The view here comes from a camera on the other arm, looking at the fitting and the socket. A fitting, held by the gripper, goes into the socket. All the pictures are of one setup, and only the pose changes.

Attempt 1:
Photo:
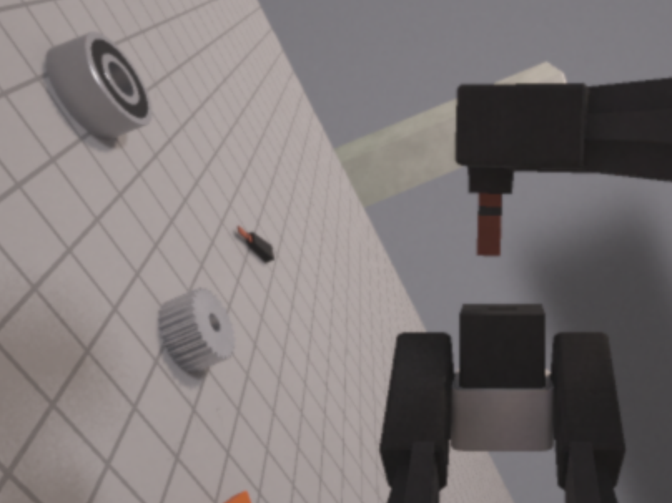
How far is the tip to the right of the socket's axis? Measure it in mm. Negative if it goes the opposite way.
-2.6
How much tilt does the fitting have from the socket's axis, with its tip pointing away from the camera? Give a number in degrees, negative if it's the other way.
0
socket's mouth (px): [502, 308]

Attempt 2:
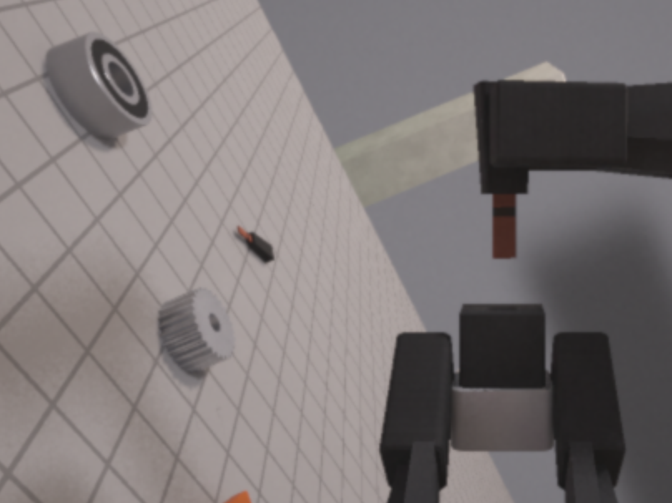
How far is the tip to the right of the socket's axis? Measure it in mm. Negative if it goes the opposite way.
0.4
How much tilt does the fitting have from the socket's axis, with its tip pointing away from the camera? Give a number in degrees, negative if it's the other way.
0
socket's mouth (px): [502, 308]

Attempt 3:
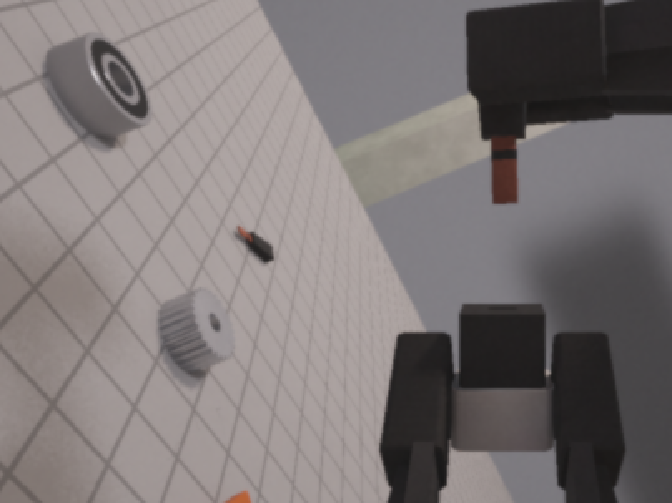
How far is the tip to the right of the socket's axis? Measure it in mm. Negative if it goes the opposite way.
0.5
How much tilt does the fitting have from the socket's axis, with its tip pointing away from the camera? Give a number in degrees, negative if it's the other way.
-7
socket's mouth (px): [502, 308]

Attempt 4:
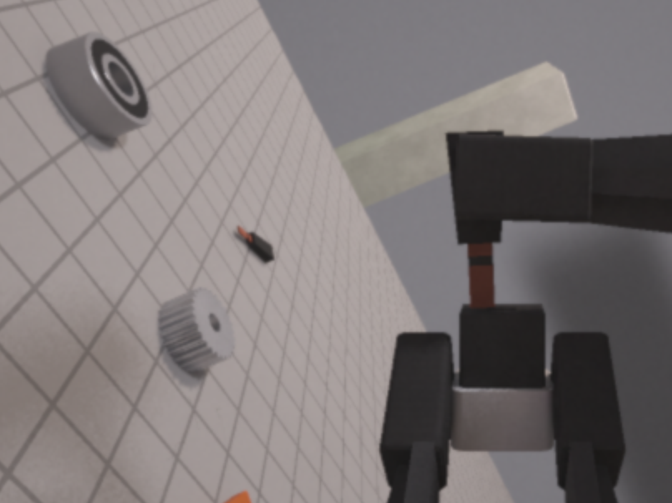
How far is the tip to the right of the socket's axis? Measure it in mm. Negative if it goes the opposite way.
-3.7
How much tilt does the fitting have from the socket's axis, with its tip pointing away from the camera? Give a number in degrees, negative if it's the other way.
1
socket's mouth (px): [502, 308]

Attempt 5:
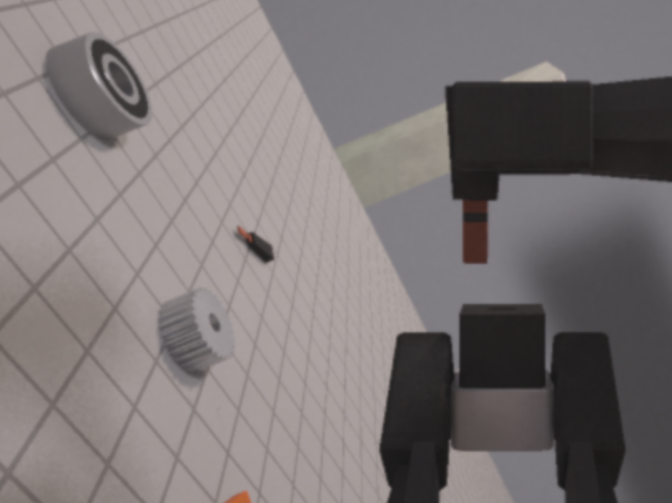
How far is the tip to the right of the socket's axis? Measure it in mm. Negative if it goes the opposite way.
-5.1
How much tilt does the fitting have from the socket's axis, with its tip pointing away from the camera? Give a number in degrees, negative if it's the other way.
6
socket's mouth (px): [502, 308]

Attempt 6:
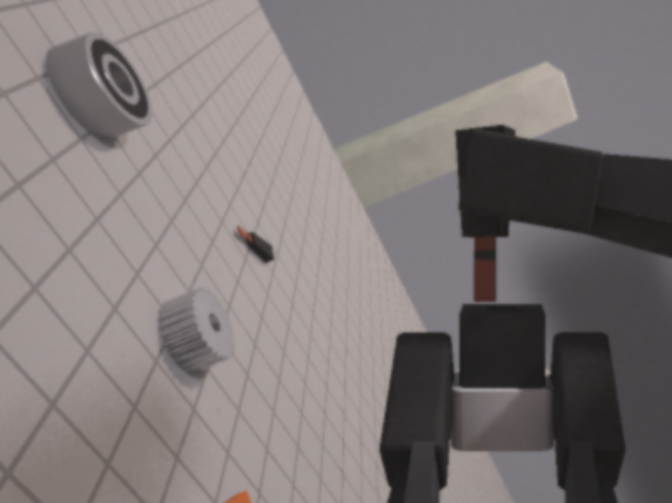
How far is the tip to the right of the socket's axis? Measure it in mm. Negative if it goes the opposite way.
-3.3
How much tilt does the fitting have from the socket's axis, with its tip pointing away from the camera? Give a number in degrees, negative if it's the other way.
-7
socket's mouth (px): [502, 308]

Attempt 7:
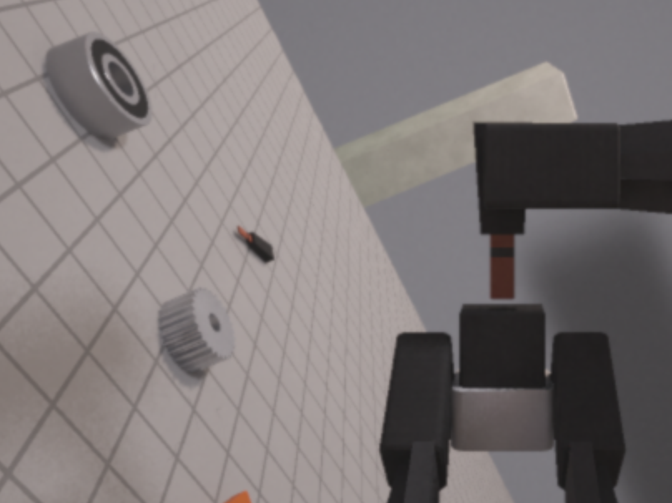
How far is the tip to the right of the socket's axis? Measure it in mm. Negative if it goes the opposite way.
0.0
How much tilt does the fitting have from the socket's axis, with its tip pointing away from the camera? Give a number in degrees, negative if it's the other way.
0
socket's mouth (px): [502, 308]

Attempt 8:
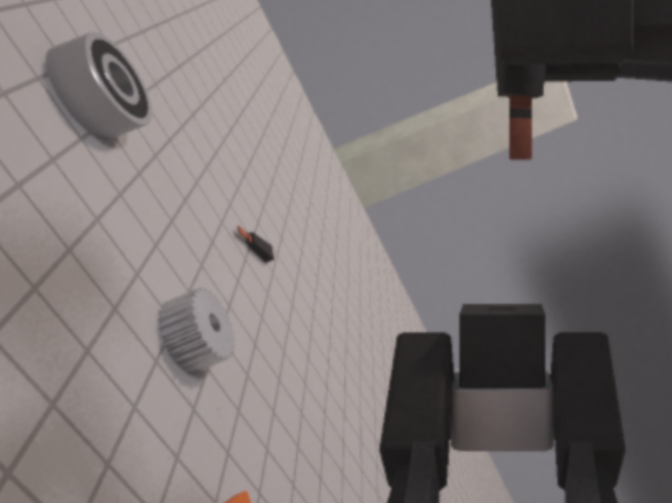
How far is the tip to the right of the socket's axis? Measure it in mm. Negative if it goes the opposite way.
3.4
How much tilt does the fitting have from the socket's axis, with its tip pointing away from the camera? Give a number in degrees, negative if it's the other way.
0
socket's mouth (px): [502, 308]
